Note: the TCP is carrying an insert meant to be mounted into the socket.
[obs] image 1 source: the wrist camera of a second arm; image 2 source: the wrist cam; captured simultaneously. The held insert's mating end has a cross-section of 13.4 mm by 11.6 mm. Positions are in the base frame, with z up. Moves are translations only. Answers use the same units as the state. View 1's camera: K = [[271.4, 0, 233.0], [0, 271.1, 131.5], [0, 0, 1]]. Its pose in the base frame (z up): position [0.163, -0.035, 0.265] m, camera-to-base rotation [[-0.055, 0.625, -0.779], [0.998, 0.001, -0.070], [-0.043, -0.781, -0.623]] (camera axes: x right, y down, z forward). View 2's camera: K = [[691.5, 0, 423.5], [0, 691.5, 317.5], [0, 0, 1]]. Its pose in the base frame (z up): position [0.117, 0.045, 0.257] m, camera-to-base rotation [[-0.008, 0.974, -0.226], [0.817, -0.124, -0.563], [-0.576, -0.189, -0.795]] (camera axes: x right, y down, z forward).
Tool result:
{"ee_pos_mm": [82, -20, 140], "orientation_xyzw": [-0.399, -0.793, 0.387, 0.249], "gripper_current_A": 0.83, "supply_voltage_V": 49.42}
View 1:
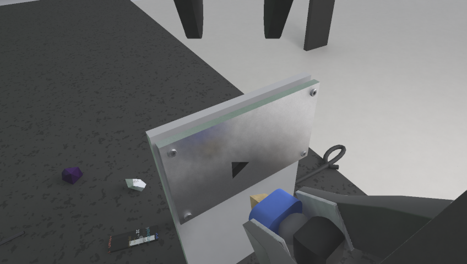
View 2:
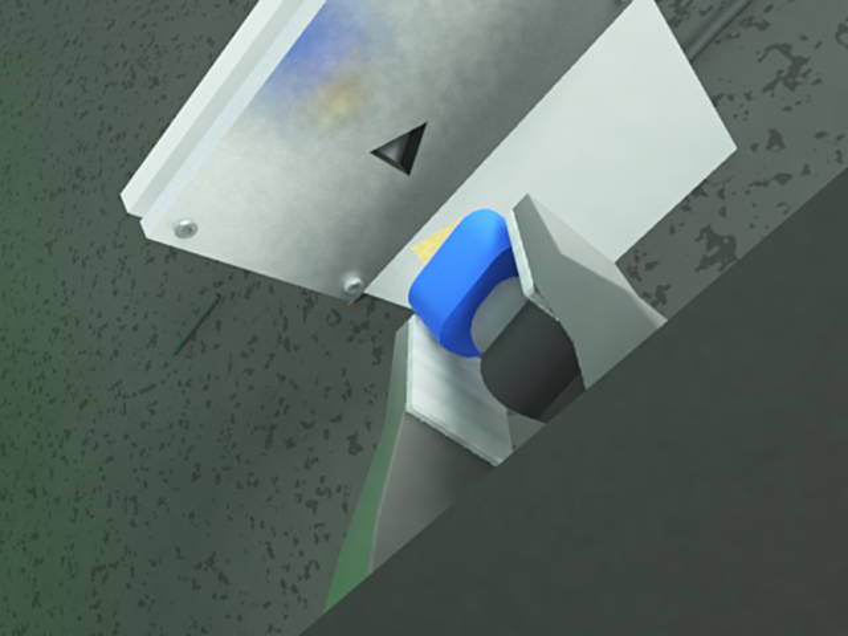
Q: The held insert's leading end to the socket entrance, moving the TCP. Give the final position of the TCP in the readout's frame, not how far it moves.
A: [57, -31, 140]
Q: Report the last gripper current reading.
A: 0.83 A
